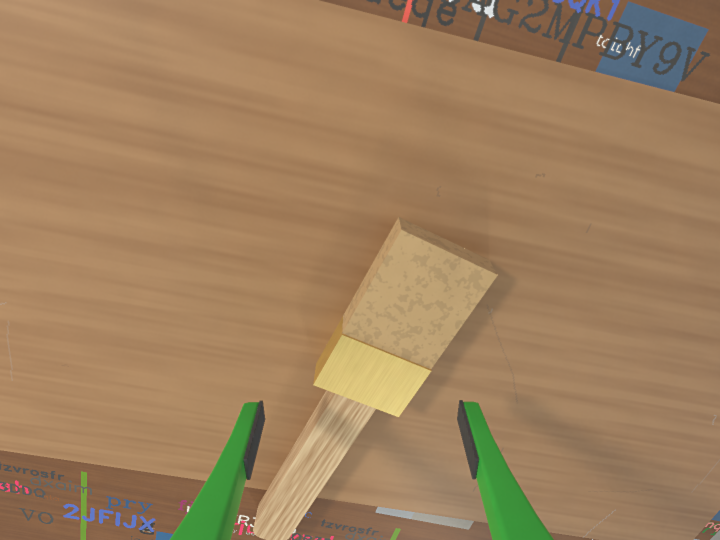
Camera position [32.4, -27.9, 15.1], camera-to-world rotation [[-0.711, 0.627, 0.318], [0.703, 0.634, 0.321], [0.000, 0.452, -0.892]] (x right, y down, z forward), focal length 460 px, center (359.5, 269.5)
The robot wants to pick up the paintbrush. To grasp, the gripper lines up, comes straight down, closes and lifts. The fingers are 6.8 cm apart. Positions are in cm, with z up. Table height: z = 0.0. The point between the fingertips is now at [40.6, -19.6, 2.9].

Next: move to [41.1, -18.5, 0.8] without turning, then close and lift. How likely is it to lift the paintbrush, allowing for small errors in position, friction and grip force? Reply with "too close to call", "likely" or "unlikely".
likely

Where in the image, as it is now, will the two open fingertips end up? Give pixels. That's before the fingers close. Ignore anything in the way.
[285, 393] and [453, 392]

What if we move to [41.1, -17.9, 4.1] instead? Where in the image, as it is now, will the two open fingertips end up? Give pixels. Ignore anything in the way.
[286, 470] and [483, 470]
